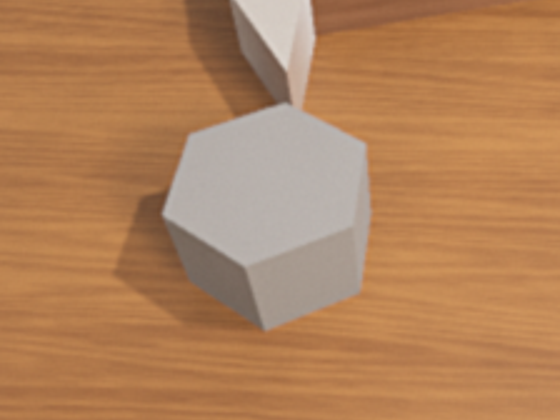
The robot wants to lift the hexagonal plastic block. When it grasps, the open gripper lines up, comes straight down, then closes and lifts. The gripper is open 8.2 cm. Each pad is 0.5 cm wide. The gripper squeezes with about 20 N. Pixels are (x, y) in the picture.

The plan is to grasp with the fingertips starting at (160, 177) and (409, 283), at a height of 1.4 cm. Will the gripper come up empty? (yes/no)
no
